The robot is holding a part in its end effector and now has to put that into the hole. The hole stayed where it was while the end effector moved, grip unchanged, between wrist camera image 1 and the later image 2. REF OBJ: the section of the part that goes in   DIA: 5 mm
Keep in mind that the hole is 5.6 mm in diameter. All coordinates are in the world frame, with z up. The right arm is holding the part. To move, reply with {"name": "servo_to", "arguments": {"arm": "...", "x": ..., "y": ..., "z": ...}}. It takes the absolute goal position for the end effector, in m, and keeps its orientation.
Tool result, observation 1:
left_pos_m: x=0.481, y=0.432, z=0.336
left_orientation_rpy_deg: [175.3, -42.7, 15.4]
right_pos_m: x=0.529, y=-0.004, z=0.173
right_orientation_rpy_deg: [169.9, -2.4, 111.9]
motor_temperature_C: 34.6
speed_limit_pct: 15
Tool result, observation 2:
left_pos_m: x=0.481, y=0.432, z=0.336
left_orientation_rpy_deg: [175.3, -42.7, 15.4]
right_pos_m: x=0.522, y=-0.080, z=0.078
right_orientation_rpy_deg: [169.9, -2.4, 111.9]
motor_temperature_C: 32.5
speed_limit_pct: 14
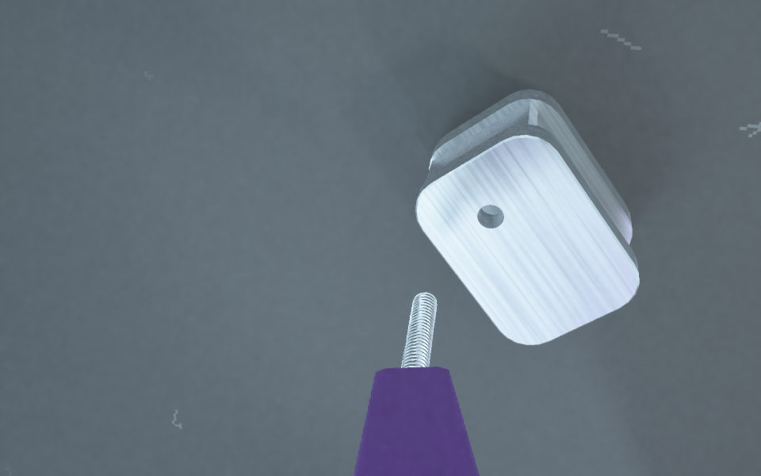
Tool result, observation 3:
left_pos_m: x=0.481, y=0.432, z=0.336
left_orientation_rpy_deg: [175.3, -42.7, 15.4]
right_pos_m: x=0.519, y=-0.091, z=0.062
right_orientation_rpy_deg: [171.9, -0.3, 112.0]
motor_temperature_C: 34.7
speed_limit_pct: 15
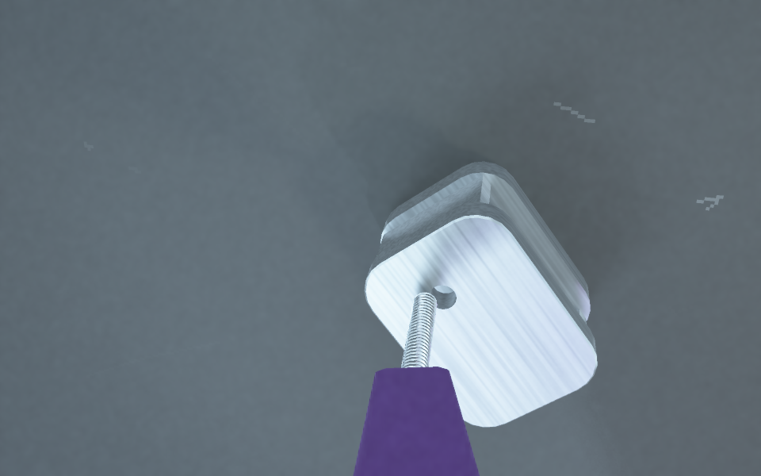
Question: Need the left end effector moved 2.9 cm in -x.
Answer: {"name": "servo_to", "arguments": {"arm": "left", "x": 0.452, "y": 0.432, "z": 0.336}}

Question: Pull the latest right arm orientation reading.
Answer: [171.9, -0.3, 112.0]

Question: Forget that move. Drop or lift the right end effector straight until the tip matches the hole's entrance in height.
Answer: {"name": "servo_to", "arguments": {"arm": "right", "x": 0.519, "y": -0.091, "z": 0.060}}
